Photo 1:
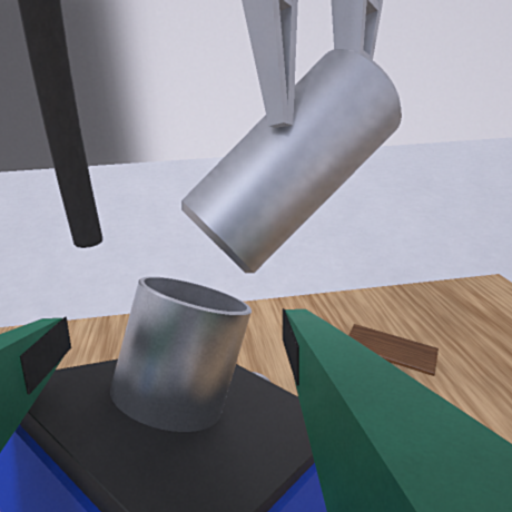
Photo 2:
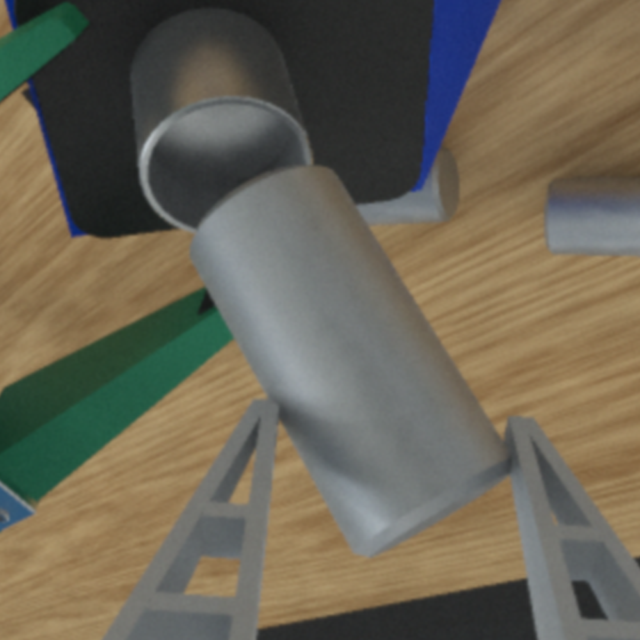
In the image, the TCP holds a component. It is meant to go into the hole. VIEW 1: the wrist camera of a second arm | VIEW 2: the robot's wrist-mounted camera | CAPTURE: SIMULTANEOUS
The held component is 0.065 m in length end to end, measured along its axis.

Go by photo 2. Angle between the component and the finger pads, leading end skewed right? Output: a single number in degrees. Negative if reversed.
-33
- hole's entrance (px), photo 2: (227, 172)
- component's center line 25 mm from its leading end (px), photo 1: (270, 184)
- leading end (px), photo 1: (213, 241)
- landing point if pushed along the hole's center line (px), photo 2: (249, 160)

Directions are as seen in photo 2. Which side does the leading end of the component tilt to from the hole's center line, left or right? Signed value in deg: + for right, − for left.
-17

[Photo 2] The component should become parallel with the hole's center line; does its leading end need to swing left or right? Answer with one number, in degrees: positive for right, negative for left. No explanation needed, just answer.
17
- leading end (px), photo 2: (260, 211)
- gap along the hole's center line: 0.0161 m
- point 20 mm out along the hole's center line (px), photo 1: (214, 229)
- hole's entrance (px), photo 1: (196, 293)
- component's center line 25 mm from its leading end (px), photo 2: (324, 320)

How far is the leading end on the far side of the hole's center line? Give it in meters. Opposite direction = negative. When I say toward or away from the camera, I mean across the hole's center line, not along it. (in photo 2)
-0.0019

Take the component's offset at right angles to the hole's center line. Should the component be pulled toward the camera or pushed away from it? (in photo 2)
pushed

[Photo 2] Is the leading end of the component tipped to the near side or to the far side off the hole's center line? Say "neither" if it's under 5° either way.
near side

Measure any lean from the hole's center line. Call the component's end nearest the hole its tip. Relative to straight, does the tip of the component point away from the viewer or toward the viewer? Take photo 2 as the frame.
toward
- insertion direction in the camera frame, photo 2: [-0.20, -0.71, 0.67]
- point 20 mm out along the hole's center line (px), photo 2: (240, 237)
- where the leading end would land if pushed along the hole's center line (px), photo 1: (199, 291)
